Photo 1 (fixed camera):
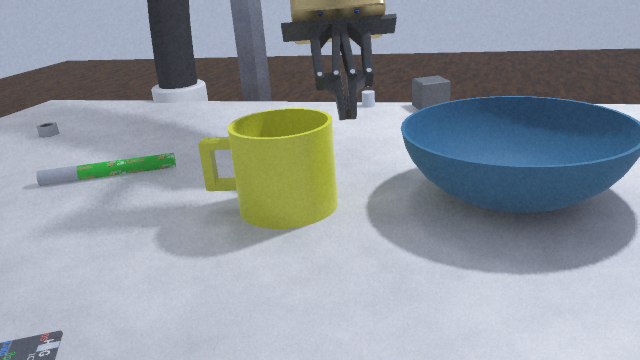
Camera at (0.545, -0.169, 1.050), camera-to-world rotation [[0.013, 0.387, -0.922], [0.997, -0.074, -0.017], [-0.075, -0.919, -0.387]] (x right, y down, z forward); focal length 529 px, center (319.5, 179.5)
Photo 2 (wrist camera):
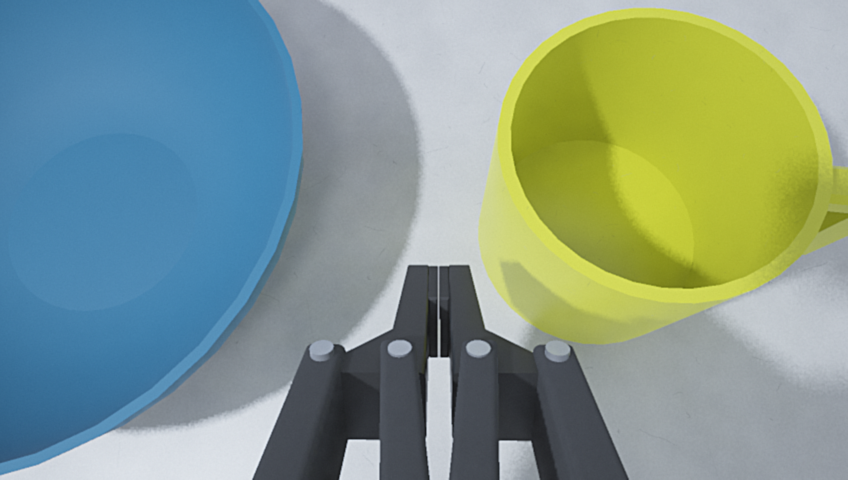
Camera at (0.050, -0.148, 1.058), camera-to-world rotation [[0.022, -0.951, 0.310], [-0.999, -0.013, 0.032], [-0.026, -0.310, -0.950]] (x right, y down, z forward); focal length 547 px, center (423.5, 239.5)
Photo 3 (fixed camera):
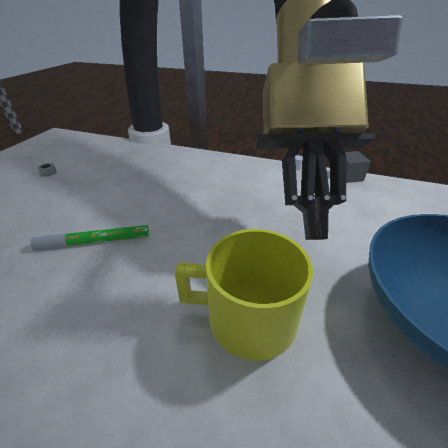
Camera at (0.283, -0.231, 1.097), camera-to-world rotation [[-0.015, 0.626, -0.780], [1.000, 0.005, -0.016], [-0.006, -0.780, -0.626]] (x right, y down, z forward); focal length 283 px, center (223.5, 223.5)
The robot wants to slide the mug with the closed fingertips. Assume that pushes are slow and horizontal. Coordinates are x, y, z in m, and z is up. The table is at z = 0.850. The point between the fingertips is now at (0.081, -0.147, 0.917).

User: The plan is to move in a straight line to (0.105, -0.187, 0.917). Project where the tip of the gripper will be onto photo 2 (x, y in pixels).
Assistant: (583, 210)

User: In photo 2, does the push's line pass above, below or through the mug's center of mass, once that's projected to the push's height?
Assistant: Through it

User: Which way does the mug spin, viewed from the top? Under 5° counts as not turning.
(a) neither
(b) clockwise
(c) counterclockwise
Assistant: a
